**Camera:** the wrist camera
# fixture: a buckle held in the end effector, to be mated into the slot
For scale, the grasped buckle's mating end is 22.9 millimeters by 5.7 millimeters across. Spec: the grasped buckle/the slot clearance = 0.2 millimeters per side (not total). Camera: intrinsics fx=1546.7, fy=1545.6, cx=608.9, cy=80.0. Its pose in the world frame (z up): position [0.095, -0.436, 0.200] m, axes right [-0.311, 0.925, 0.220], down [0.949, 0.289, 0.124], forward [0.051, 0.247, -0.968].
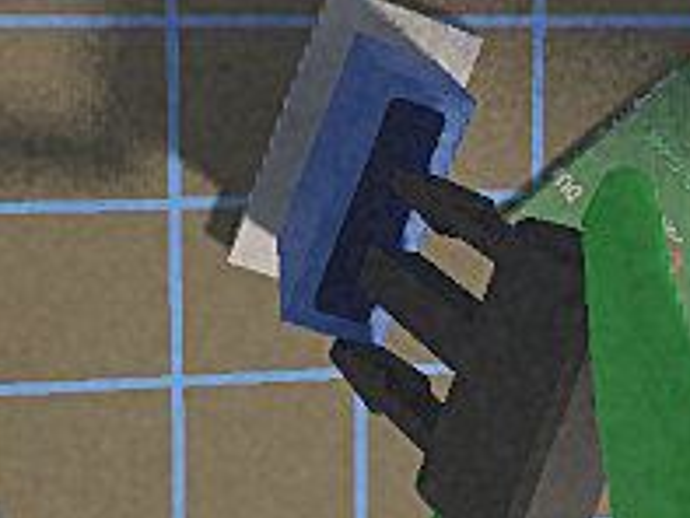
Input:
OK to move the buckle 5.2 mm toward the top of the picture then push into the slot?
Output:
Not yet. Tilt the buckle's back end 21° left and 9° toward the top of the picture, pivoting on its tip. Then make that move, and guide it straight in.

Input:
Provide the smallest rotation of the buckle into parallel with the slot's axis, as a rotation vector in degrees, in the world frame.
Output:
[23, -2, 0]

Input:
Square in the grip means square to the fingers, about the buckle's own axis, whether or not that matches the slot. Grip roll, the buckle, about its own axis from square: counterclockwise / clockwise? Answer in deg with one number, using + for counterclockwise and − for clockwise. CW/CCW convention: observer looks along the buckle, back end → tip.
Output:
-4

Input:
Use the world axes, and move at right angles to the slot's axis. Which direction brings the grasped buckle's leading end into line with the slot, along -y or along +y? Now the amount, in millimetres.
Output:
2.0 mm -y

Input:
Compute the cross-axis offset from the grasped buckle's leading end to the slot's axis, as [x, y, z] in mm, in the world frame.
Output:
[-4.8, -2.0, 0.0]

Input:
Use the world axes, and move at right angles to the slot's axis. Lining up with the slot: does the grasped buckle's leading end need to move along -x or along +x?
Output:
-x

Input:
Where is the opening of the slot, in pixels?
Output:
(379, 211)

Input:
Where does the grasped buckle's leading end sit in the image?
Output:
(386, 267)

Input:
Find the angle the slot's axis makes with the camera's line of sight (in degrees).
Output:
13

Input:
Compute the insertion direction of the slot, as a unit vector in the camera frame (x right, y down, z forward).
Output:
[-0.22, -0.12, 0.97]

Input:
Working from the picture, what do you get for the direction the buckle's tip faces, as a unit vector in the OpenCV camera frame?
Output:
[-0.55, -0.27, 0.79]

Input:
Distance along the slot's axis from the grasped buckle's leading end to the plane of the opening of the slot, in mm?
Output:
Can't tell exactly when looking along the axis: roughly 0 to 10 mm. A look from the side would settle it.

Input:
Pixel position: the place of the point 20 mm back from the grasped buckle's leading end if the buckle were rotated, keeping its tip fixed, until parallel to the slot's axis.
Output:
(404, 322)

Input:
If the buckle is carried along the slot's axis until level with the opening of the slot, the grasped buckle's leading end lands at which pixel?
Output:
(384, 260)
